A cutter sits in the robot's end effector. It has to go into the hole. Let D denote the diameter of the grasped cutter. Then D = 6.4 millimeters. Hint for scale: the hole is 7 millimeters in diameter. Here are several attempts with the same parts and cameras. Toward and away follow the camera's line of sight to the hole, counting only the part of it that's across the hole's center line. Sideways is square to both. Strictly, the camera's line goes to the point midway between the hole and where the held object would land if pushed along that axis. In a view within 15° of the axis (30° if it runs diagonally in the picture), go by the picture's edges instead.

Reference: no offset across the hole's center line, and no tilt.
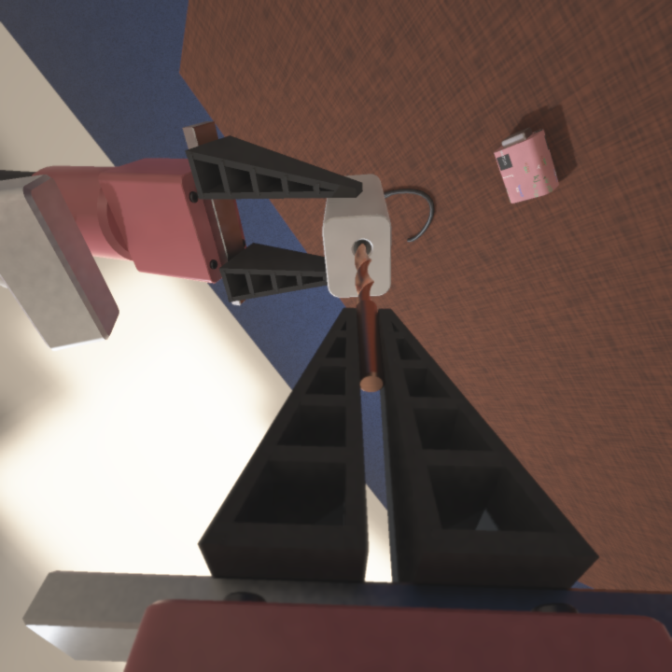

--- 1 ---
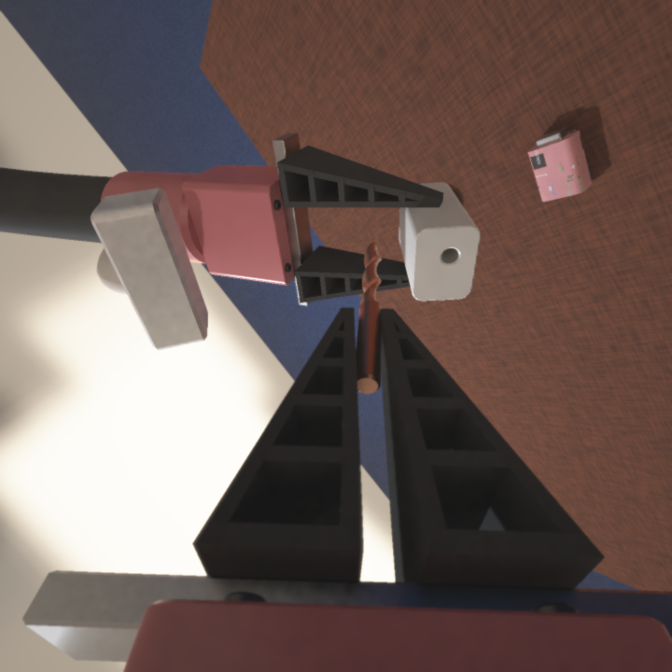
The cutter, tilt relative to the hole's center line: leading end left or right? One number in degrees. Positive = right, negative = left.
+4
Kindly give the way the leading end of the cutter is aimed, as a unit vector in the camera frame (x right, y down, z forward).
[0.10, -0.62, 0.78]
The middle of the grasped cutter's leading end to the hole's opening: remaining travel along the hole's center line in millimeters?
11.7 mm

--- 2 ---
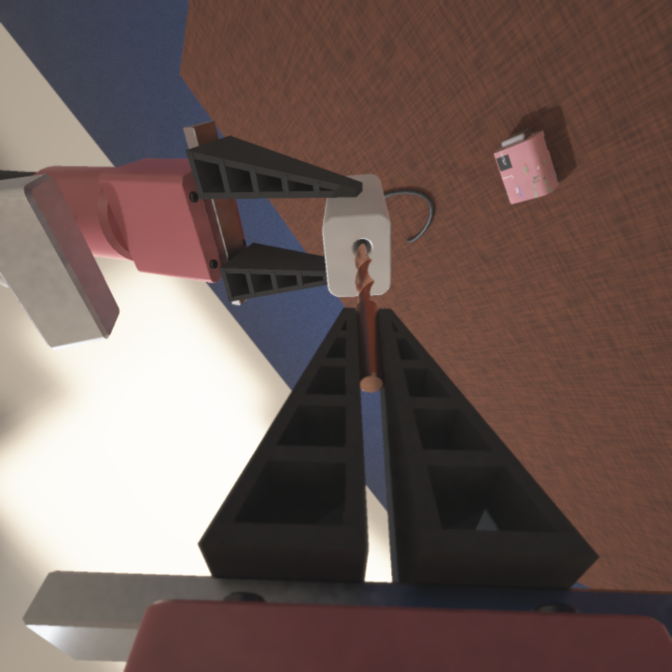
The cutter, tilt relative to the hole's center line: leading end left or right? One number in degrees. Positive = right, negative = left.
0
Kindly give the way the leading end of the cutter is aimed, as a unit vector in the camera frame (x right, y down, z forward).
[0.03, -0.60, 0.80]
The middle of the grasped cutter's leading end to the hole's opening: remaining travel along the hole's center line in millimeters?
2.9 mm

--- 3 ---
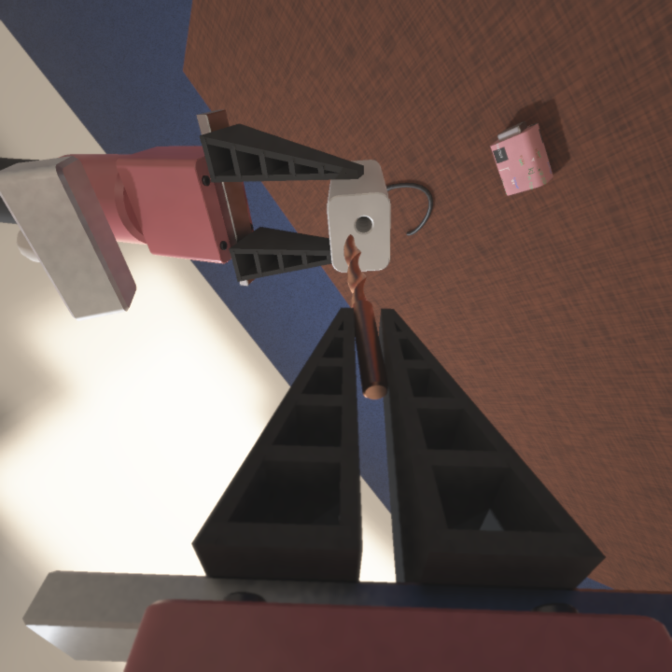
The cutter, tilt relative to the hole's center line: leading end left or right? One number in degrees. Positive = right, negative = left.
-4
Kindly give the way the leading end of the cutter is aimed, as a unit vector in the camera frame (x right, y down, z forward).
[-0.05, -0.67, 0.74]
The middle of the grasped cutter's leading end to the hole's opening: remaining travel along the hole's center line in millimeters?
20.5 mm
